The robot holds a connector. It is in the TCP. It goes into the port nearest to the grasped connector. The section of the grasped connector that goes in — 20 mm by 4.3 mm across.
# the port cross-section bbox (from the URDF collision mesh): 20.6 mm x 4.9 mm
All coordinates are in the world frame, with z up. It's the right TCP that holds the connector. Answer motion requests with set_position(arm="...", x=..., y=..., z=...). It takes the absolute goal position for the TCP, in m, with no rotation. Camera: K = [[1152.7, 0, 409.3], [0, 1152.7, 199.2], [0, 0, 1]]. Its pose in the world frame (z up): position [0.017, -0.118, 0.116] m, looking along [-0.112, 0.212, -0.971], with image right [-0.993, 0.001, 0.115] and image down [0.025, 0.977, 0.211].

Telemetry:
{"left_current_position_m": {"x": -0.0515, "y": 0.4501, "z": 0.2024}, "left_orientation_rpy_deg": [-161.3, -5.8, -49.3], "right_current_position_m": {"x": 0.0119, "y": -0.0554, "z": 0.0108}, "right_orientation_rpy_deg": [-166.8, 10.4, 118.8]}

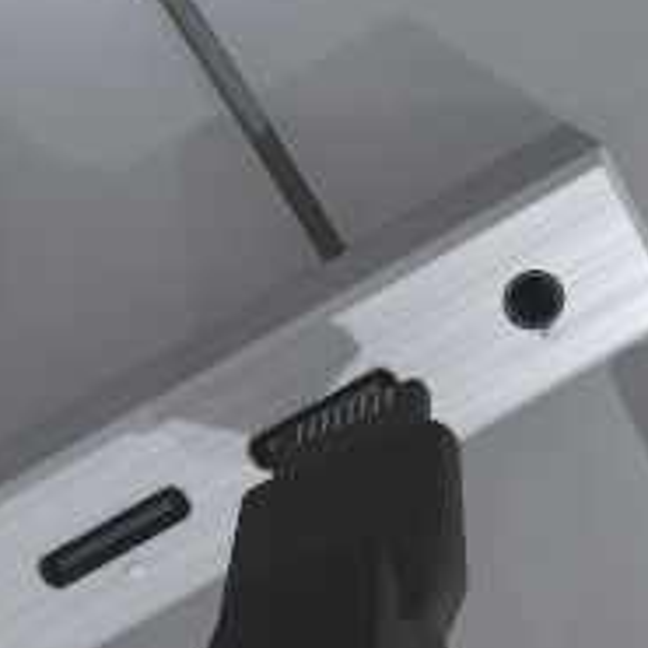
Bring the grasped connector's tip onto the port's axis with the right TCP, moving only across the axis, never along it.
set_position(arm="right", x=0.0153, y=-0.0535, z=0.0108)
